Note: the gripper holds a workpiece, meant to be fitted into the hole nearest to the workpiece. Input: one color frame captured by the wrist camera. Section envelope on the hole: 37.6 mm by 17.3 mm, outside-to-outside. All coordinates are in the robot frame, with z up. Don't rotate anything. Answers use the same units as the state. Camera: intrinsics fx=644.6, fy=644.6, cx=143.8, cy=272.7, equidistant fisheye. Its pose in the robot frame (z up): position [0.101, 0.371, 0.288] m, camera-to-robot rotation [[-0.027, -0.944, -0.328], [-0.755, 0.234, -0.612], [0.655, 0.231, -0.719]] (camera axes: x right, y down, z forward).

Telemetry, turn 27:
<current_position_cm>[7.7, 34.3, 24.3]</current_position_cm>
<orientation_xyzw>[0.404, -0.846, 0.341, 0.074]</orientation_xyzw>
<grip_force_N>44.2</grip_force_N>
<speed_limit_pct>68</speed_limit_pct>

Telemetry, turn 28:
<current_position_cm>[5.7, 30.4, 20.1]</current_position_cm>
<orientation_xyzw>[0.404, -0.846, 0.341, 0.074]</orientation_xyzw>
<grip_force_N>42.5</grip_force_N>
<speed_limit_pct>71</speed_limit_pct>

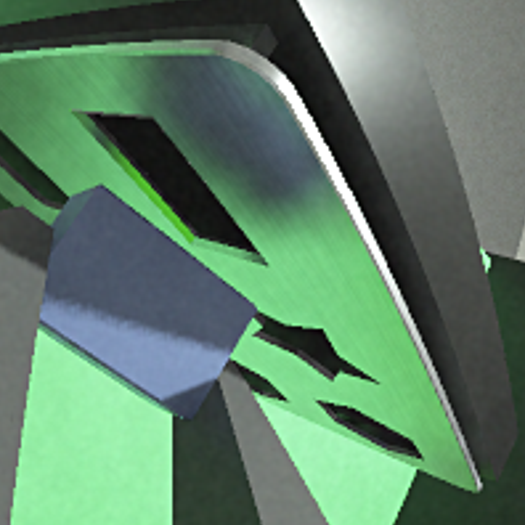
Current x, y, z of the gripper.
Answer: [5.7, 30.4, 20.1]
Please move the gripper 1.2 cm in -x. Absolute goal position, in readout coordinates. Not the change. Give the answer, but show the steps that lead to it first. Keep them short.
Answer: Now at [5.7, 30.4, 20.1]
Move by [-1.2, 0.0, 0.0]
x: 5.7 - 1.2 = 4.5
y: 30.4 + 0.0 = 30.4
z: 20.1 + 0.0 = 20.1
Answer: [4.5, 30.4, 20.1]
